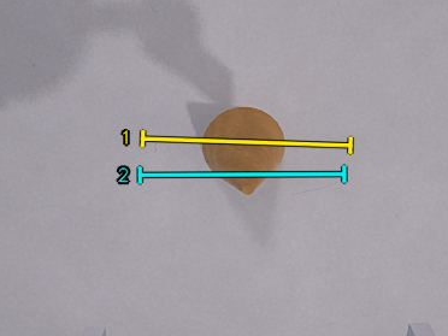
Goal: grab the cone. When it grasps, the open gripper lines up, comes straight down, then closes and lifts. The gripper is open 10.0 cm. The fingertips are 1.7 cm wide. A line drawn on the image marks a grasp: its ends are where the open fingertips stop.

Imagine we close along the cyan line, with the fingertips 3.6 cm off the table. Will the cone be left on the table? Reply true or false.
false
